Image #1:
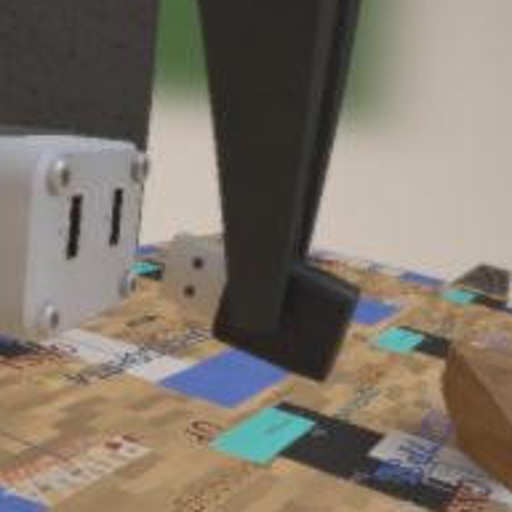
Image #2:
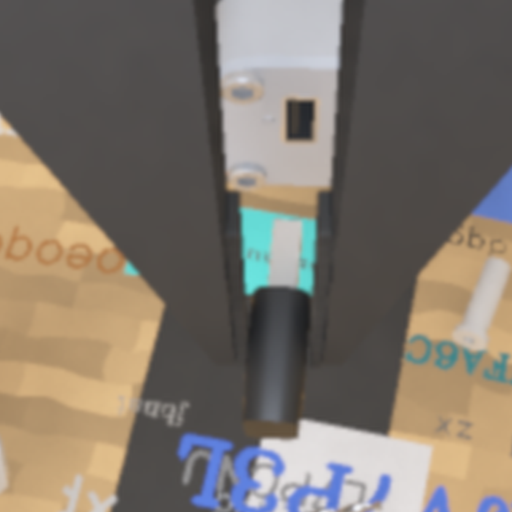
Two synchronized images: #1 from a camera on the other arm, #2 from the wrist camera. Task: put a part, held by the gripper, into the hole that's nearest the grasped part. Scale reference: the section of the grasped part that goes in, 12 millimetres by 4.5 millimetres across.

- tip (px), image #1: (170,264)
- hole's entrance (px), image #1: (74,226)
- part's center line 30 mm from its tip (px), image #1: (325,329)
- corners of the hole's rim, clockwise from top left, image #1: (70,195), (82,193), (77,256), (65,260)
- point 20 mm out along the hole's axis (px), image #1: (173,244)
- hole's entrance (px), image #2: (300,120)
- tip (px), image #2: (288,232)
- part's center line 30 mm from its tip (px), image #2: (273,411)
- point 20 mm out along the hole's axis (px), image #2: (299,220)
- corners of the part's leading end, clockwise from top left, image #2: (273,217), (302,219), (301,245), (274,243)
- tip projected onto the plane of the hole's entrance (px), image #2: (289,132)
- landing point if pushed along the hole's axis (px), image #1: (68,245)
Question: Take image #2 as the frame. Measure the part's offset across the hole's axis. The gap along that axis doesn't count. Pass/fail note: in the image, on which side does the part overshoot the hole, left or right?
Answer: Left
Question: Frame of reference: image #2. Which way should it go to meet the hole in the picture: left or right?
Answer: Right
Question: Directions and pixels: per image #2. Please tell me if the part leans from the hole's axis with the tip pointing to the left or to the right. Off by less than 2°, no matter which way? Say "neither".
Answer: right
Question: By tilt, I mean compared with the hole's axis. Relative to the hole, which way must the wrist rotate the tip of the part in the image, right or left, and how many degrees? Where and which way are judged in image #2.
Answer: Left, 4 degrees
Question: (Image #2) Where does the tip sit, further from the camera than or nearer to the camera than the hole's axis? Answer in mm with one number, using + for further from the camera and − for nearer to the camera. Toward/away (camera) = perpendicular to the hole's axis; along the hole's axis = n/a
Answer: 3.4
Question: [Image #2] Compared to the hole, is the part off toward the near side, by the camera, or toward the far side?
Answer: Toward the far side, 3.4 mm.
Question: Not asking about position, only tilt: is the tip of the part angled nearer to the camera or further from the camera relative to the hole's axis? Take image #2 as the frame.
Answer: nearer
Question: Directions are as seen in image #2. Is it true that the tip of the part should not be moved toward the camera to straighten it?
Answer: Yes
